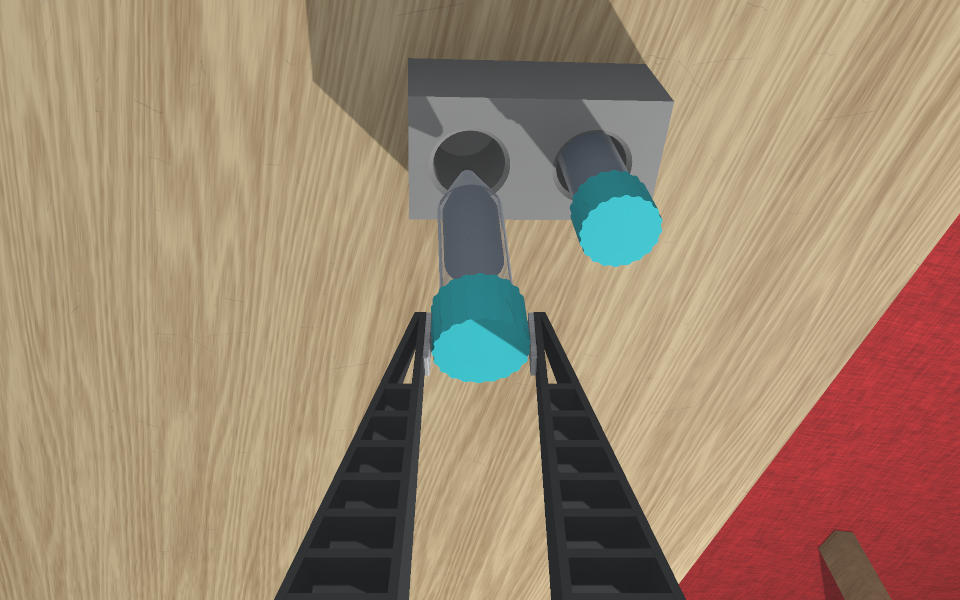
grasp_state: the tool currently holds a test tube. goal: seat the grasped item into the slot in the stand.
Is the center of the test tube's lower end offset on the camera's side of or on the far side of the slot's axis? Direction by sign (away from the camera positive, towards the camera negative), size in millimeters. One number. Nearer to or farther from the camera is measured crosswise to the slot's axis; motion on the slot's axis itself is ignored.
-1.9

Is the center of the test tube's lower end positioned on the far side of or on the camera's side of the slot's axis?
Camera's side

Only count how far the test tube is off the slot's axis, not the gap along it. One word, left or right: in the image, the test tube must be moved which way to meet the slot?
right

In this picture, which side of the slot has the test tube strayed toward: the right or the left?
It has strayed toward the left.
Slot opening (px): (469, 166)
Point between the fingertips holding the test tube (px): (479, 321)

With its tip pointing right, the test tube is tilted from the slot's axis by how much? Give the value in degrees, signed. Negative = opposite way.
+2

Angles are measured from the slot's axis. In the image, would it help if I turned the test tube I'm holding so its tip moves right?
No

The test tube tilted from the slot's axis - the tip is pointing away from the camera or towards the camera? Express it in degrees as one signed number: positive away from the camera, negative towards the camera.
-8

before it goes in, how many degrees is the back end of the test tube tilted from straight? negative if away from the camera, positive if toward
-8°
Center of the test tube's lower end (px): (467, 176)
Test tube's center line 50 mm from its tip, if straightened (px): (481, 275)
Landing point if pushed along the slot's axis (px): (465, 161)
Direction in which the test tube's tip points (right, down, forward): [-0.06, -0.71, 0.70]
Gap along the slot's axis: 9.7 mm
